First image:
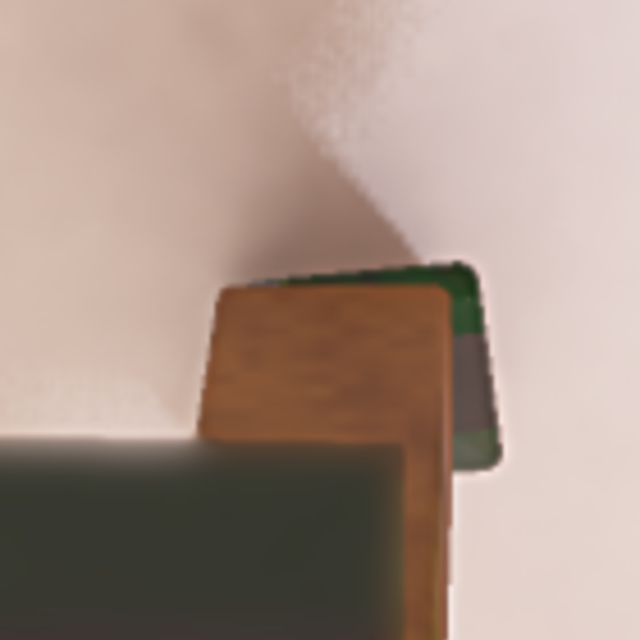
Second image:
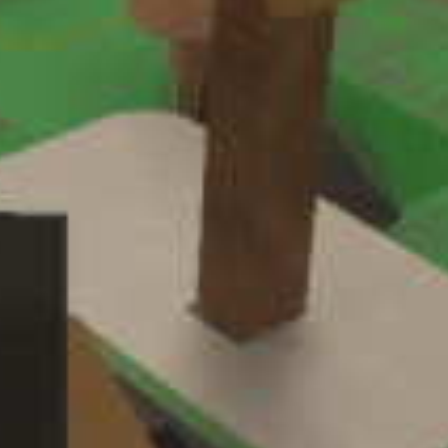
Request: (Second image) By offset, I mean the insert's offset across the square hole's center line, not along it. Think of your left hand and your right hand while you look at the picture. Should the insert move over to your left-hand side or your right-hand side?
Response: It should move over to the left-hand side.
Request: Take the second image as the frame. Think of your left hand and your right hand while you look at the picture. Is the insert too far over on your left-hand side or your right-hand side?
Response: It's too far over on the right-hand side.
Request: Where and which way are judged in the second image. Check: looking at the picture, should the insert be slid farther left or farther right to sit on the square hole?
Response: Farther left
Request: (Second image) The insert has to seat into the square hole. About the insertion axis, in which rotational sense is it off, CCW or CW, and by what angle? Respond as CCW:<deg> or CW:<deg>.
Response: CW:6.4
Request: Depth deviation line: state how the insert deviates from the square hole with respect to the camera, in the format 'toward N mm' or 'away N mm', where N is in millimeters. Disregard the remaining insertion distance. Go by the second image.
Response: away 1.6 mm
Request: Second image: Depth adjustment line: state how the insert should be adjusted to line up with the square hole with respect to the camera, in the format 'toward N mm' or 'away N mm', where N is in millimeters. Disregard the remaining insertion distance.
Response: toward 1.6 mm
